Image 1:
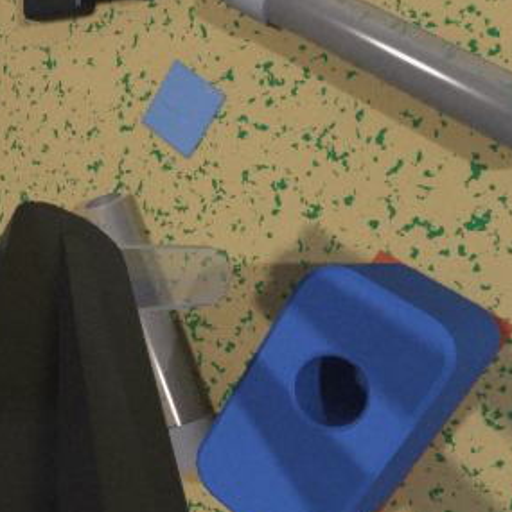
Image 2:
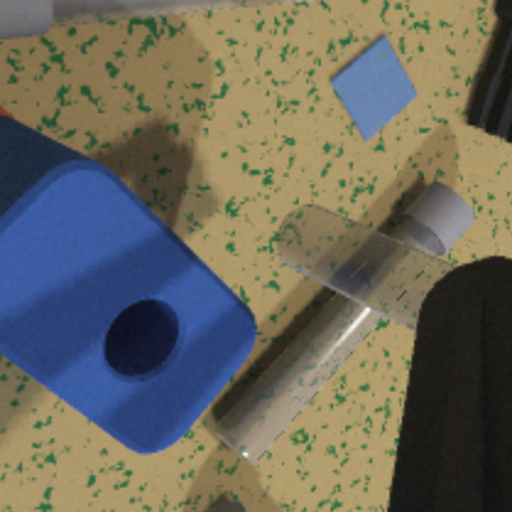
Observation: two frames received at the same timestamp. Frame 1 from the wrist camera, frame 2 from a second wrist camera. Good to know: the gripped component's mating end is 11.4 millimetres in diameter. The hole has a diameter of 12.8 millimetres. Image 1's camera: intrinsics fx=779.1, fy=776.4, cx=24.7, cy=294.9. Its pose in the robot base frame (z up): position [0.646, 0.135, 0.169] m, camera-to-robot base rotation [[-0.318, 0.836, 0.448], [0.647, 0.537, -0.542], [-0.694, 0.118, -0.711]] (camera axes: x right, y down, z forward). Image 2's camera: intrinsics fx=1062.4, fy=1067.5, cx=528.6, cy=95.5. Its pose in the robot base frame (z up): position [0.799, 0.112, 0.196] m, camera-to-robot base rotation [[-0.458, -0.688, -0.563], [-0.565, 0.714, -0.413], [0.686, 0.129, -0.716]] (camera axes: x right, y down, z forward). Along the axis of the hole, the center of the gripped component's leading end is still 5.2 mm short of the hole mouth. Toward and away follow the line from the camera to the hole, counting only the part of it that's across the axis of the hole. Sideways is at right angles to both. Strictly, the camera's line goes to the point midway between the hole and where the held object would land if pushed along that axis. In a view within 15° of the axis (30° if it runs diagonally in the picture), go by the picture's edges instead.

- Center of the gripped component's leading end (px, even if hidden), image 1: (205, 275)
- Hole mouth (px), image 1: (328, 391)
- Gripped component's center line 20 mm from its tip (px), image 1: (146, 278)
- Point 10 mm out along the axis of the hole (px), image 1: (305, 399)
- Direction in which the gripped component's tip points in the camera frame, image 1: [0.66, -0.04, 0.75]
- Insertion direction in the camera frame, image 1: [0.66, -0.04, 0.75]
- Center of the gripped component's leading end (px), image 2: (301, 235)
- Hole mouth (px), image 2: (145, 339)
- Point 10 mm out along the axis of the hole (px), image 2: (176, 361)
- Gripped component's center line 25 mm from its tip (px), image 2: (395, 279)
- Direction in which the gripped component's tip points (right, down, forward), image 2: [-0.72, -0.19, 0.66]
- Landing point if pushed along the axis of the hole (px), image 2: (284, 227)
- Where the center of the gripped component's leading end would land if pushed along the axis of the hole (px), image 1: (218, 274)
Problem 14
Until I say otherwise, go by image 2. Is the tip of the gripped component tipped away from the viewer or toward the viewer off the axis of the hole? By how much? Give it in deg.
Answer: 0°
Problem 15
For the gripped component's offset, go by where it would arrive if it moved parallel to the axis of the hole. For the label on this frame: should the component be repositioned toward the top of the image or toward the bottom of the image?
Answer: Bottom
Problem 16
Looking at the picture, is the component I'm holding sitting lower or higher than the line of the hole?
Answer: higher
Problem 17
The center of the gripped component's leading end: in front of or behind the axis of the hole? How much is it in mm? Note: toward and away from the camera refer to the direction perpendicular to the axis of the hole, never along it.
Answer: Behind, 12 mm
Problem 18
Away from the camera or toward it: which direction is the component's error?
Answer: Away from the camera.
